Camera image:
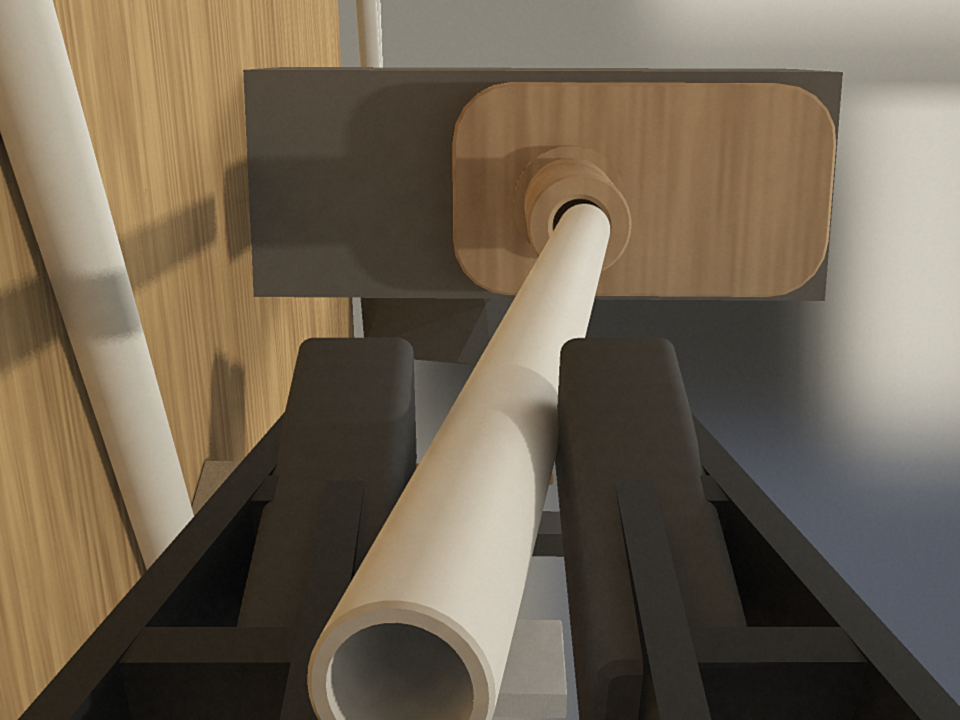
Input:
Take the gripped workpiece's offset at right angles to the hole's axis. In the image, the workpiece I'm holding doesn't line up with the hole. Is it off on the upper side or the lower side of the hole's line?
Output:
upper

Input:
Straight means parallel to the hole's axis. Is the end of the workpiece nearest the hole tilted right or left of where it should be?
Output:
right

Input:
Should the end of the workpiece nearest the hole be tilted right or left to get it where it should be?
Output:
left
